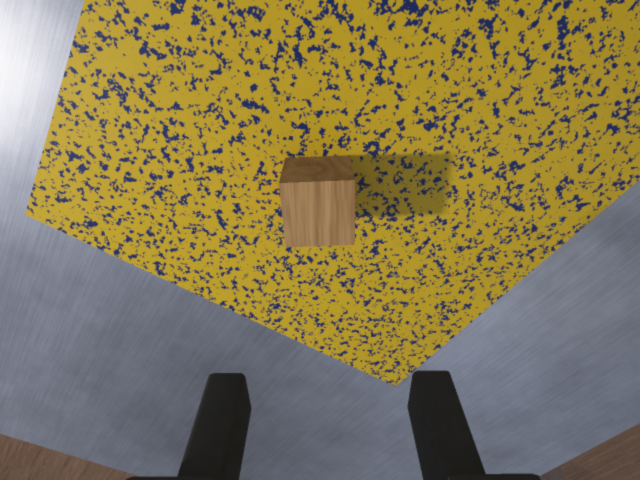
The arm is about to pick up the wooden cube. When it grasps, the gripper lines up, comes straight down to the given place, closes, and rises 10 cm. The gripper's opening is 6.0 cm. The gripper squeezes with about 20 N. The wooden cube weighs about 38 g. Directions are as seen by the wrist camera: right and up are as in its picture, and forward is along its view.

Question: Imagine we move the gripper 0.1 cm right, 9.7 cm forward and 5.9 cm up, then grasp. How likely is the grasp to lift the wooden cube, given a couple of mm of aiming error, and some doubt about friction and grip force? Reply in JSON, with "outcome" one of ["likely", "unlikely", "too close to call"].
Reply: {"outcome": "too close to call"}

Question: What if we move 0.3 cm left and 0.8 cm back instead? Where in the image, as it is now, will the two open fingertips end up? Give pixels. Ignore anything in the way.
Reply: (235, 400) and (404, 398)

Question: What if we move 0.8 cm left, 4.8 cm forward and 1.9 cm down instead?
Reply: (250, 390) and (369, 389)

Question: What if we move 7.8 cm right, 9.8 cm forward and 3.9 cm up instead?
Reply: (400, 267) and (495, 266)
